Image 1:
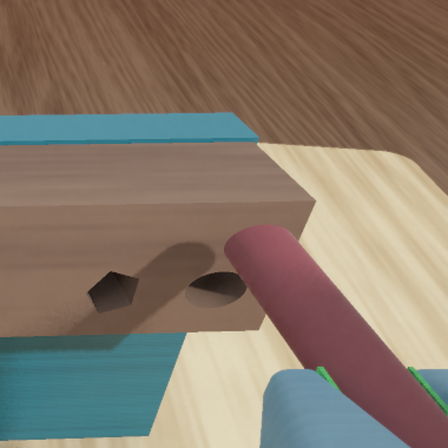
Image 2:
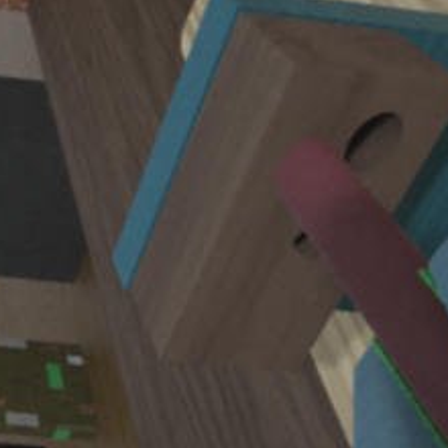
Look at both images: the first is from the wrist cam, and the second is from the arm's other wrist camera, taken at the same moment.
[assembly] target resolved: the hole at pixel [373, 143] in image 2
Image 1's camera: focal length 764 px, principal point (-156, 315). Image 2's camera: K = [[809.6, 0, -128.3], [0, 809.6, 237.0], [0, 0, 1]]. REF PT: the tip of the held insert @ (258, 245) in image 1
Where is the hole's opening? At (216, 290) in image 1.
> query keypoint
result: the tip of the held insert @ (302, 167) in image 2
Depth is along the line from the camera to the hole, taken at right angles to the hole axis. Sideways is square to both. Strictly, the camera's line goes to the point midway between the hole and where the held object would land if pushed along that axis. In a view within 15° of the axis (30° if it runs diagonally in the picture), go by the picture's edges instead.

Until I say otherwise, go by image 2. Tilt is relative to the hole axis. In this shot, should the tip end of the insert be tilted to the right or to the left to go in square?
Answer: It should be tilted to the left.
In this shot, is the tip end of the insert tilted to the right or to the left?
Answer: It's tilted to the right.
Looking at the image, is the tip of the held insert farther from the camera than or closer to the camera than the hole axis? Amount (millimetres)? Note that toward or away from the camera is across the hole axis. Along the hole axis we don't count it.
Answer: Closer, 12 mm
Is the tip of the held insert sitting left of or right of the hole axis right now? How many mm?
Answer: Left, 10 mm
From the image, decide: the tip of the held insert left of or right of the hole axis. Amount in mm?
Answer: Left, 10 mm
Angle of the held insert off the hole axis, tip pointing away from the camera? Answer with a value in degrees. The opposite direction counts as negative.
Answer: -2
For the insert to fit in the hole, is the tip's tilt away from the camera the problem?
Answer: No
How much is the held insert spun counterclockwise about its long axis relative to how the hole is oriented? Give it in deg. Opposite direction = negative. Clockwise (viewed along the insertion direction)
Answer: 0
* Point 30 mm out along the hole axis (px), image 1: (300, 407)
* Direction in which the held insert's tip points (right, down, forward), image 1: [0.00, -0.62, 0.78]
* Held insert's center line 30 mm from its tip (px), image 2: (403, 301)
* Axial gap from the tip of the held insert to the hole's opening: 8 mm
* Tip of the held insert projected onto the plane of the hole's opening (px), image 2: (280, 141)
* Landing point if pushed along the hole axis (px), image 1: (235, 218)
